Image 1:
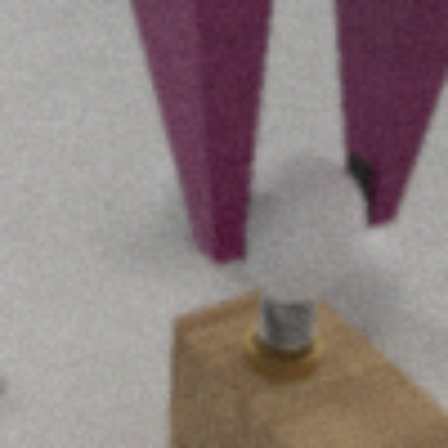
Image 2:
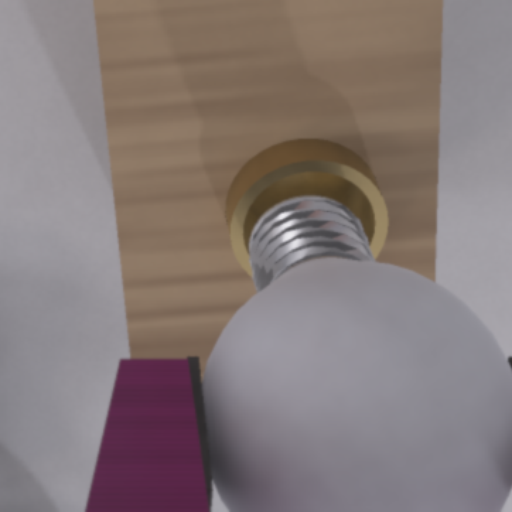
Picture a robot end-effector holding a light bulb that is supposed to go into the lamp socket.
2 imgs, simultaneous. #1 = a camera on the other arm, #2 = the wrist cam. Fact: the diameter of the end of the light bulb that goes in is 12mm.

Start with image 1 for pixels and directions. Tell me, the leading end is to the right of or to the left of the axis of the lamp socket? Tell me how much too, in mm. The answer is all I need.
right, 0.3 mm
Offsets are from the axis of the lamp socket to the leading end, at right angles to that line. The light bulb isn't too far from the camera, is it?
Yes, it is.
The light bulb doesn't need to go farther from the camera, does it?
No, it doesn't.
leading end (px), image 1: [286, 332]
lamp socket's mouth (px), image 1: [283, 341]
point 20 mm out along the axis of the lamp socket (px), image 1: [292, 261]
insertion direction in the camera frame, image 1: [-0.05, 0.80, 0.60]
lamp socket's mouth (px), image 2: [309, 229]
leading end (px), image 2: [305, 242]
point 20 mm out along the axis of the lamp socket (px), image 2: [343, 348]
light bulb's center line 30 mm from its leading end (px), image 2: [362, 439]
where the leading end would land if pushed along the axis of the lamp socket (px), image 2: [302, 233]
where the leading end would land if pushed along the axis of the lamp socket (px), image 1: [285, 339]
